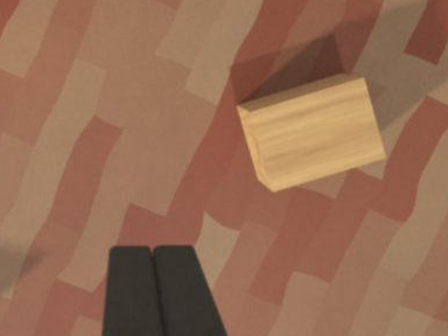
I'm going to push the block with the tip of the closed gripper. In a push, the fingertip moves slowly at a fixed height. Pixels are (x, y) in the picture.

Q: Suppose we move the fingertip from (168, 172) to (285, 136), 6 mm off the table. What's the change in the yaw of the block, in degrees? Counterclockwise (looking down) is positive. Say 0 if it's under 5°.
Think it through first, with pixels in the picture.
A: In the picture, it goes mostly right.
The center of mass is at (308, 130).
The push's line passes through the center of mass.
Pushing right, through the center of mass, slides it with almost no turn.
Answer: 0
